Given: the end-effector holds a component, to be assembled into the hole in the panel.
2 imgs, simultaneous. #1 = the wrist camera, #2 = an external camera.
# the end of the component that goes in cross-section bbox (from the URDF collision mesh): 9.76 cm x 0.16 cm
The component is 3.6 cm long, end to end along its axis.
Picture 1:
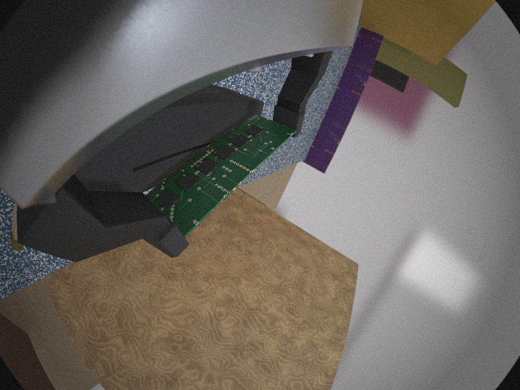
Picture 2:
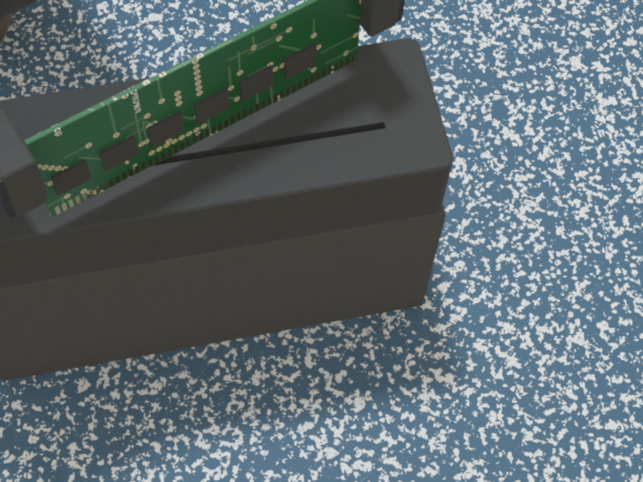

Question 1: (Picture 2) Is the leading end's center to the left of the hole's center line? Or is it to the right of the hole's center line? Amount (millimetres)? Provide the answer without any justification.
left, 1.2 mm

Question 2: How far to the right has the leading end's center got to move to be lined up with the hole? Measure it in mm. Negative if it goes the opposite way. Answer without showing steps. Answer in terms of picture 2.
1.2

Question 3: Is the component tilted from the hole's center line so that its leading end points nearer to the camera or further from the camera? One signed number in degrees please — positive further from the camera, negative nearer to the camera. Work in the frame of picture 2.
-2

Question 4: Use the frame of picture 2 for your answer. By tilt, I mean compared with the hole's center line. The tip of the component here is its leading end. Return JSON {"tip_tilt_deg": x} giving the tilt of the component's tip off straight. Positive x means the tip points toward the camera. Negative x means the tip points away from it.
{"tip_tilt_deg": 2}

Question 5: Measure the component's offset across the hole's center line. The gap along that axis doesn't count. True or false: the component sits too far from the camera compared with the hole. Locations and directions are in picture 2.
True

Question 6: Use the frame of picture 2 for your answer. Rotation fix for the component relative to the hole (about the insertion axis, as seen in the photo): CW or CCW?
CW

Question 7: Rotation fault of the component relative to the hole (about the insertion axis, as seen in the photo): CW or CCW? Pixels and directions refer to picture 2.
CCW

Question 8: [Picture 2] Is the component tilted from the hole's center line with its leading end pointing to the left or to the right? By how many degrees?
right, 1°

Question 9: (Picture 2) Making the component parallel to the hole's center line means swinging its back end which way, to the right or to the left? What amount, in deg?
right, 1°
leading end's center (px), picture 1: (207, 146)
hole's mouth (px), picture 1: (201, 146)
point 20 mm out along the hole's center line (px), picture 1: (224, 158)
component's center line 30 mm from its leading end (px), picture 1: (244, 166)
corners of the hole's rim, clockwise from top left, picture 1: (135, 167), (244, 133), (244, 135), (136, 171)
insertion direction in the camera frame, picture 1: [-0.81, -0.50, 0.30]
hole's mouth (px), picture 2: (215, 152)
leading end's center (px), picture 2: (209, 134)
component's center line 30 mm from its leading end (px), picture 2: (201, 69)
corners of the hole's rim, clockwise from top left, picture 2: (46, 176), (377, 122), (379, 129), (47, 182)
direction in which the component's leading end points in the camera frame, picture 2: [-0.01, 0.48, 0.88]
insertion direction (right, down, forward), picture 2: [-0.04, 0.45, 0.89]
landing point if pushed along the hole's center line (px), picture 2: (210, 145)
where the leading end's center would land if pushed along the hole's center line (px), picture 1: (201, 143)
